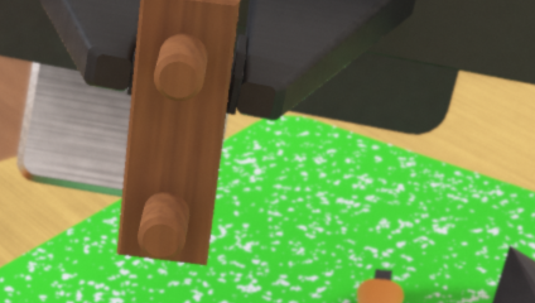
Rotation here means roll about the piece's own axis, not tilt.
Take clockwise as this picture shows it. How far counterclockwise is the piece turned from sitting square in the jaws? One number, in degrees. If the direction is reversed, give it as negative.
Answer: 4
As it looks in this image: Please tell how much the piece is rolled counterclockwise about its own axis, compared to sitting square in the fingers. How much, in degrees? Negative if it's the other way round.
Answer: 4
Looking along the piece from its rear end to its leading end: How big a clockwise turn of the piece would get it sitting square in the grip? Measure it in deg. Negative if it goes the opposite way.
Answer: -4
